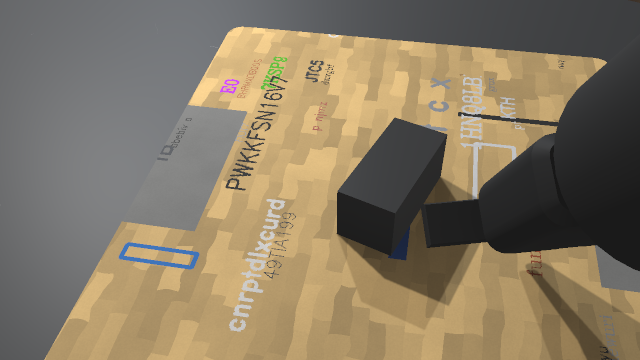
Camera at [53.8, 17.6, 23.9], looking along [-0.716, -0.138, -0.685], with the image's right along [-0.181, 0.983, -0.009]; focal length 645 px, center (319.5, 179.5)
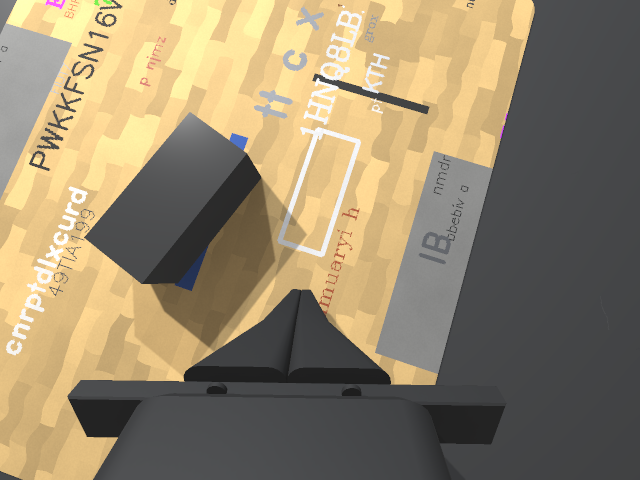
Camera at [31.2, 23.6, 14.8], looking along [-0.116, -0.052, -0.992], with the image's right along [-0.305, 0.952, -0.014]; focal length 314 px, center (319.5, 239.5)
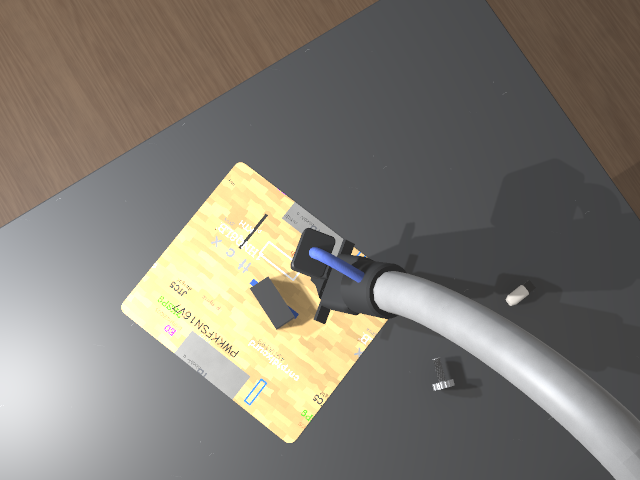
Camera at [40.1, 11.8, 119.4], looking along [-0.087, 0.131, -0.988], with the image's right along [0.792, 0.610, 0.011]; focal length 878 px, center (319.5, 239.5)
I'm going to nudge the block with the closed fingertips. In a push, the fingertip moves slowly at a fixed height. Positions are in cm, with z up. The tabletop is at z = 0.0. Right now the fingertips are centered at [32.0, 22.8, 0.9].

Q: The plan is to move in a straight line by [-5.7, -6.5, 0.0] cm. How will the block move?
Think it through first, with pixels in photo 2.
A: The push goes from [301, 292] to [209, 131].
In photo 2, it goes mostly up.
The center of mass is at [183, 204]. Projected to the push's height, it's at [188, 206].
The push's line passes right of the center of mass.
Pushing up, right of the center of mass, turns it counterclockwise.
Answer: It slides, and turns counterclockwise by about 45° (seen from above).

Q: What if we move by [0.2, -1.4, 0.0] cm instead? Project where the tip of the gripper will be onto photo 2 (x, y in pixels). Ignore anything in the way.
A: [269, 286]

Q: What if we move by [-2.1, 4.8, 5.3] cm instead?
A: [481, 281]
